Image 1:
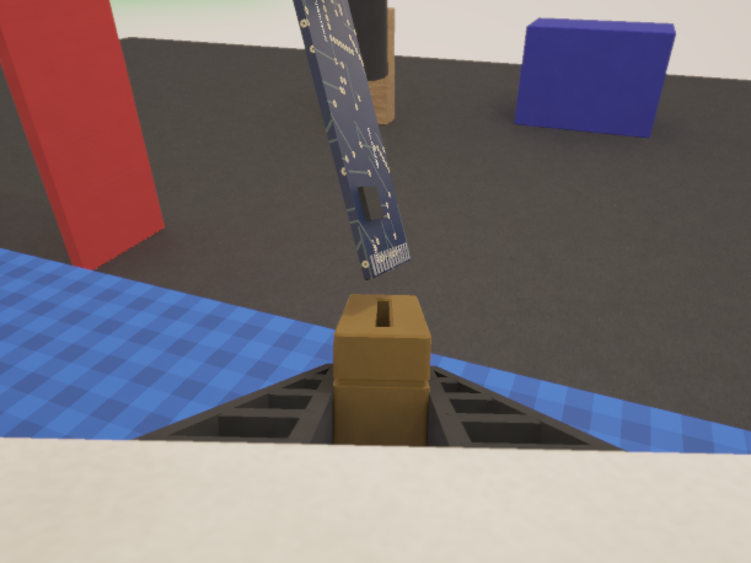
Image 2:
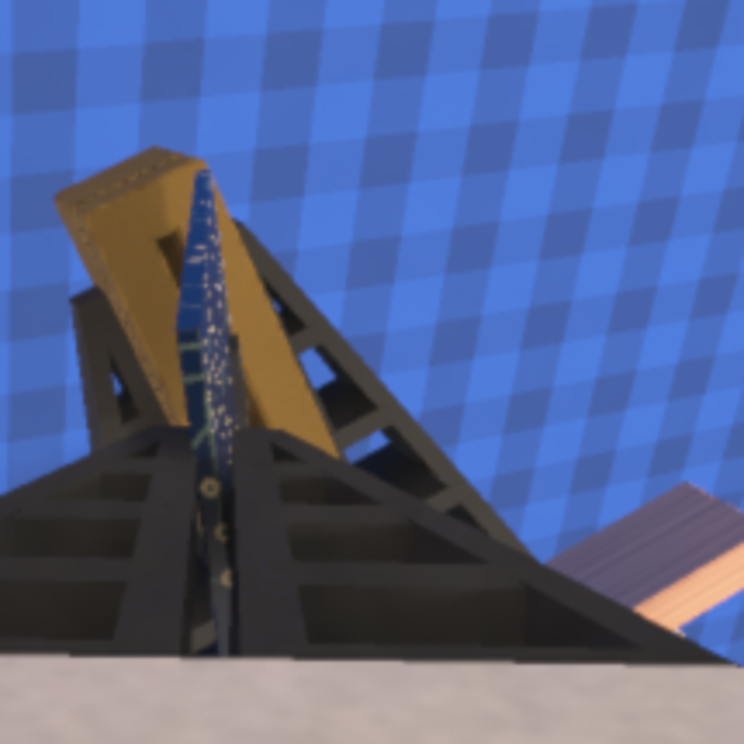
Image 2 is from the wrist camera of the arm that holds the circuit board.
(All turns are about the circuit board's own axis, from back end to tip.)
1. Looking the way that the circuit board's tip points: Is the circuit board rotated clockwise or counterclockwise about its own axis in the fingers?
counterclockwise
